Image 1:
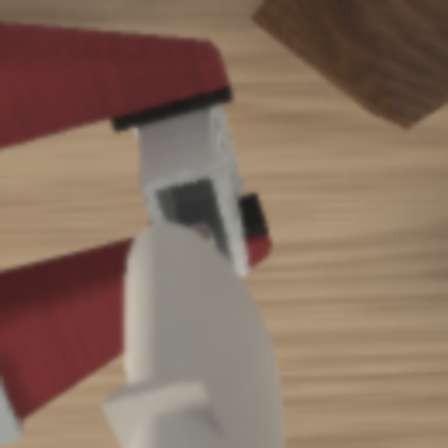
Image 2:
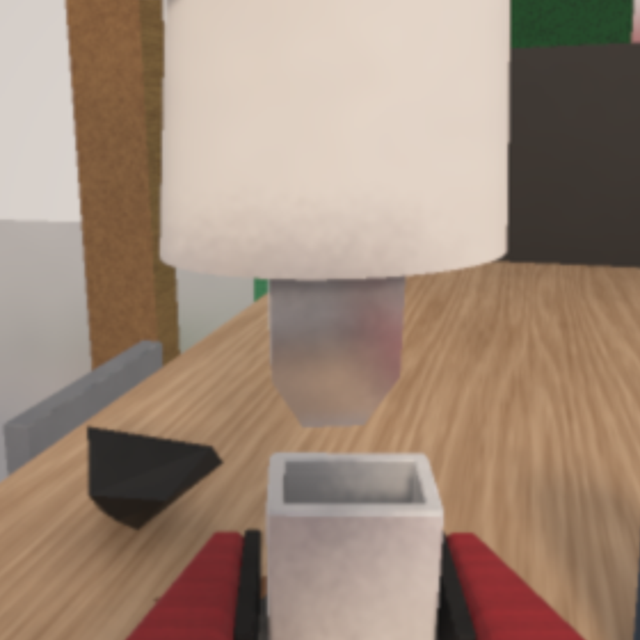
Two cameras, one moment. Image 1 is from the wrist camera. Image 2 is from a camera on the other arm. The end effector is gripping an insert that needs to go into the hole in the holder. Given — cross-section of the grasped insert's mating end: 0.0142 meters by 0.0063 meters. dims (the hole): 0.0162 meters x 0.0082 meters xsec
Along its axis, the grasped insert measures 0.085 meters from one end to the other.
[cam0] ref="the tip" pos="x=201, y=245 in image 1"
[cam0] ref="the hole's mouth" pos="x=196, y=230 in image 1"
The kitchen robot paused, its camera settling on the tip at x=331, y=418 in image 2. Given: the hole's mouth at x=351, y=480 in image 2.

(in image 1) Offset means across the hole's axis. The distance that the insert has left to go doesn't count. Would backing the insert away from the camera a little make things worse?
No
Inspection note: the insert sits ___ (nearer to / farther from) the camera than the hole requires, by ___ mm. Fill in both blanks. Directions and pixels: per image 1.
Nearer to, 2.5 mm
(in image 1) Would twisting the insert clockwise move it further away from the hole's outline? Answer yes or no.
No
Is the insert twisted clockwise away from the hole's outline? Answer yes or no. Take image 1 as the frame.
No
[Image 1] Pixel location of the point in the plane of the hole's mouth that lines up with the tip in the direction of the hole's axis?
x=198, y=215
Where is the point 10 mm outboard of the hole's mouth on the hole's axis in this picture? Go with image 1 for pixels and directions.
x=200, y=270
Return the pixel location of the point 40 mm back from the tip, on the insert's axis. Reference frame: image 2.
x=338, y=69
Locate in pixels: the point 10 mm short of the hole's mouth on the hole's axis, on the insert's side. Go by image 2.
x=353, y=405
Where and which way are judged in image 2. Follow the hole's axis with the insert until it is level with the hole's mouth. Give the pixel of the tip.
x=331, y=475
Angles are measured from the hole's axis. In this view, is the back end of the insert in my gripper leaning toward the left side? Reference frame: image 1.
Yes
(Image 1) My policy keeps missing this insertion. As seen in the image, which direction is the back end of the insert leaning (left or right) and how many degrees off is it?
Left, 3 degrees
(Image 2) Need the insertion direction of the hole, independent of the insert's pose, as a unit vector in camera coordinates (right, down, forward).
[0.00, 0.96, 0.29]
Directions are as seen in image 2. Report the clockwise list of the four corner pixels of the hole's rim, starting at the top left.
x=284, y=459, x=414, y=460, x=425, y=502, x=283, y=502
